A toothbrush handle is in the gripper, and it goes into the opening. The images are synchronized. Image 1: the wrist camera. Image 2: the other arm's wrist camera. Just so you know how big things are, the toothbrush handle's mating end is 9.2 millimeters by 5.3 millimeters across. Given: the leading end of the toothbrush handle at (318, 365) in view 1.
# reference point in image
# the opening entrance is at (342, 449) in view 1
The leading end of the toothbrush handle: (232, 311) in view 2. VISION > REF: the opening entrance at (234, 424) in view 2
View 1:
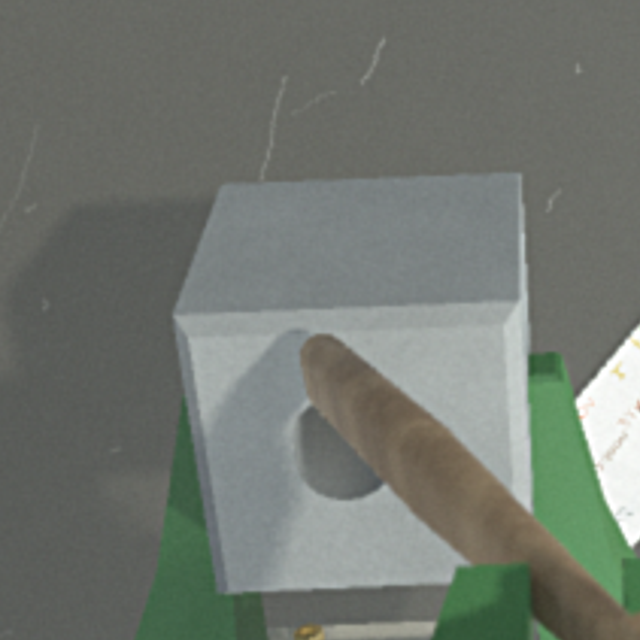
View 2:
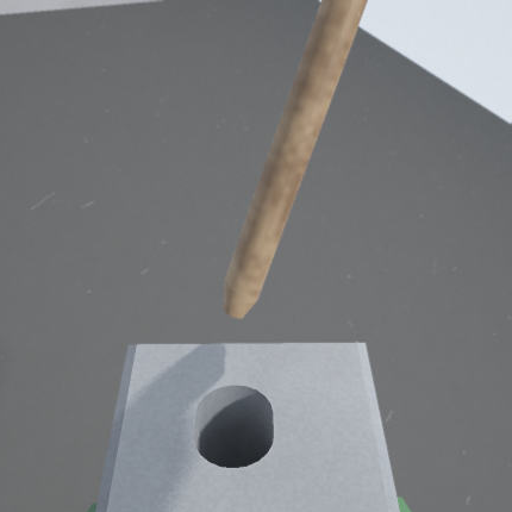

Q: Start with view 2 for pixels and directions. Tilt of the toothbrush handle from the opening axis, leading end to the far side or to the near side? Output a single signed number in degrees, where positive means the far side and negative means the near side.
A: -22
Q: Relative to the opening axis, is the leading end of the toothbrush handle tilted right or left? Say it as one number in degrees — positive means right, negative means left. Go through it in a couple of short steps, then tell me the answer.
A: Leading end at (232, 311)
30 mm back along its center line: (295, 137)
If it were straight, that would be at (228, 146)
The difference has a component of 71.4 px right
At about 6.89 px/mm, that's 71.4 / 6.89 = 10.4 mm
Its rear end leans asin(10.4 / 30) = 20° that way, so its leading end points left
=> -20
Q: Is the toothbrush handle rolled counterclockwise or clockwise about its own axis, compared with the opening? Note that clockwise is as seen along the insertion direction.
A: Counterclockwise
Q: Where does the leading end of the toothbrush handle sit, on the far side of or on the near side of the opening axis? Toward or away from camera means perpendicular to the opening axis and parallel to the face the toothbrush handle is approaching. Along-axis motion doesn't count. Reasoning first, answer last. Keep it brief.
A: View 2: leading end at (232, 311), opening at (234, 424)
View 1: leading end at (318, 365), opening at (342, 449)
Let g be the gap along the axis, d the offset away from view 2's camera, and s the offset to the right in view 2
s ≈ 0.3 mm
In view 2 it looks 18.7 mm out along the axis: 0.62 g + 0.78 d = 18.7
In view 1 it looks -9.3 mm out along the axis: 0.61 g - 0.76 d - 0.21 s = -9.3
Solving: g = 7.4 mm, d = 18.1 mm
=> Far side
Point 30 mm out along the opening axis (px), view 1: (313, 618)
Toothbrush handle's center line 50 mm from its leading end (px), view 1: (427, 467)
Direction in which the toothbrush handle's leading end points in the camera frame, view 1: [-0.35, -0.03, 0.94]
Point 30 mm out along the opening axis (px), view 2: (229, 270)
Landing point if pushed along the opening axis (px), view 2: (233, 343)
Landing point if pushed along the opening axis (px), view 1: (326, 331)
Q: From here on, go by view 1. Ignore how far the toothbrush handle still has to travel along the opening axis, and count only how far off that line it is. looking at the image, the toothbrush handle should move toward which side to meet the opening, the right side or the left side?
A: the right side
